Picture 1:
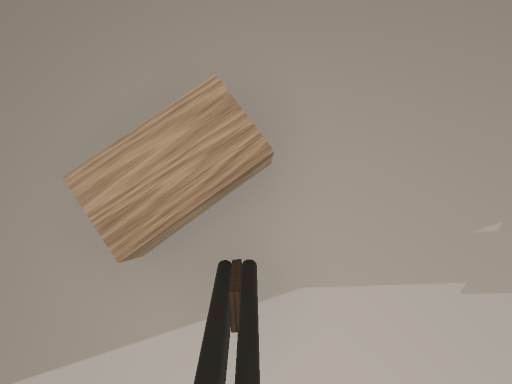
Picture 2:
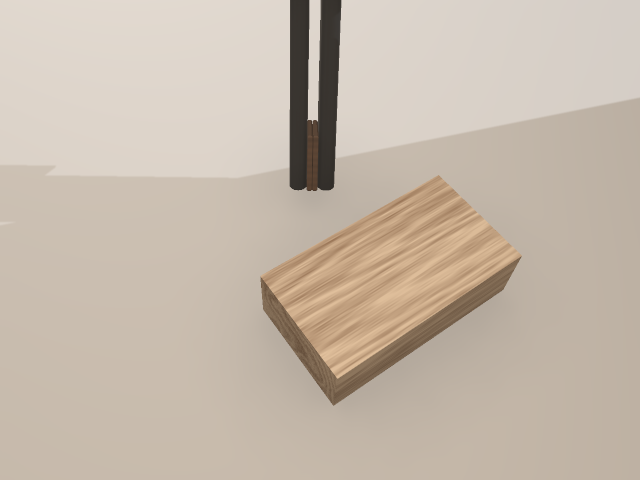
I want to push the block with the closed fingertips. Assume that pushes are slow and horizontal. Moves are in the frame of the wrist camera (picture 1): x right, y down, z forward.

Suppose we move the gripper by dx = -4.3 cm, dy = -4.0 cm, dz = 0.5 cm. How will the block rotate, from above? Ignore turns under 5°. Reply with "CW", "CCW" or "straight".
CW

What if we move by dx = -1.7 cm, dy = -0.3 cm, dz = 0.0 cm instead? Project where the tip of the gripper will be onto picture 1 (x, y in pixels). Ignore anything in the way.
[204, 270]

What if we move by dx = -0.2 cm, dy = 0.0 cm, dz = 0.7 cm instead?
[234, 272]
